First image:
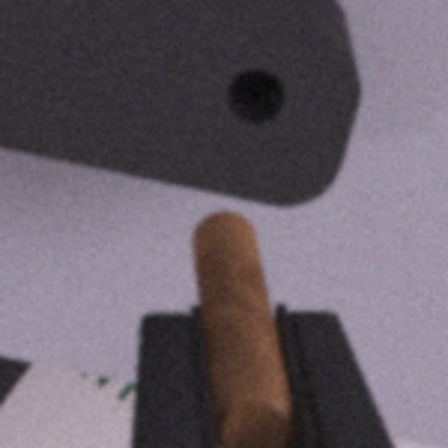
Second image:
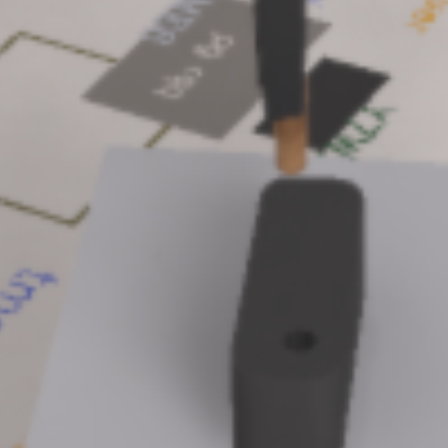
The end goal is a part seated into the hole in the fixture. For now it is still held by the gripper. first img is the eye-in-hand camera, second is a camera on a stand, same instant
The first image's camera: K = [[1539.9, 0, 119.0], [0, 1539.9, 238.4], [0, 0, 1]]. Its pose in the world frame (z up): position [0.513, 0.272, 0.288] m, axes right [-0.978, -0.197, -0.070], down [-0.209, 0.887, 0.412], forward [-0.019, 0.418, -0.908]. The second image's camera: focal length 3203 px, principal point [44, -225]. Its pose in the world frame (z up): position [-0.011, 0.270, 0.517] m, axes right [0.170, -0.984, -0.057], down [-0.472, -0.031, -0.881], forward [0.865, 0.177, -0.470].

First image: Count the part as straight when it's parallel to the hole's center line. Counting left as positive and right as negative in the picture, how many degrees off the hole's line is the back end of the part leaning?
-4°
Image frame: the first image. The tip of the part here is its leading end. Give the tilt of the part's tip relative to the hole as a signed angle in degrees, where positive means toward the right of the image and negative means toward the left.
-4°
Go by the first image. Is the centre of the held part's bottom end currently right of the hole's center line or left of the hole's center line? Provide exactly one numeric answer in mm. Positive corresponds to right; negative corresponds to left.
-3
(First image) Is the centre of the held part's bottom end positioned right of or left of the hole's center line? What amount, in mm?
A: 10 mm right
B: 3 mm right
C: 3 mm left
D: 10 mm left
C
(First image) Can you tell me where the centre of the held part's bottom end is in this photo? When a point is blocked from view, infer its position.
[223, 238]
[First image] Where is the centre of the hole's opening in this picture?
[255, 96]
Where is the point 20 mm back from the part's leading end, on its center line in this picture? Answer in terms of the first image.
[239, 336]
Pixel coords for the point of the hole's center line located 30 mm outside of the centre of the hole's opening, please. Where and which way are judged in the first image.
[258, 194]
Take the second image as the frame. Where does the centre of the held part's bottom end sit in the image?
[290, 166]
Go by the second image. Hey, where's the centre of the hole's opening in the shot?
[299, 340]
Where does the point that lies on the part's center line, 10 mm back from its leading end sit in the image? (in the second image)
[290, 126]
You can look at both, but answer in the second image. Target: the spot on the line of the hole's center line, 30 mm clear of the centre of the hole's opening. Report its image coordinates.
[296, 218]
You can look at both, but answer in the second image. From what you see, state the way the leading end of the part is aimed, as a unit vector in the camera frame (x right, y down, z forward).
[0.05, 0.84, 0.53]
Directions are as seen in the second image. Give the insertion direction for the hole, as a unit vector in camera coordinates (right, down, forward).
[0.06, 0.88, 0.47]
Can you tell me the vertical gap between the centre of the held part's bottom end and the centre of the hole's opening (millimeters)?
40
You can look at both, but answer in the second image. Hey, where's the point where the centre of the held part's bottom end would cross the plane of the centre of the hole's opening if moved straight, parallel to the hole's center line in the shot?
[295, 330]
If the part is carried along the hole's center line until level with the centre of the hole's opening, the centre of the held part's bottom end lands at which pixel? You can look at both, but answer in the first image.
[226, 100]
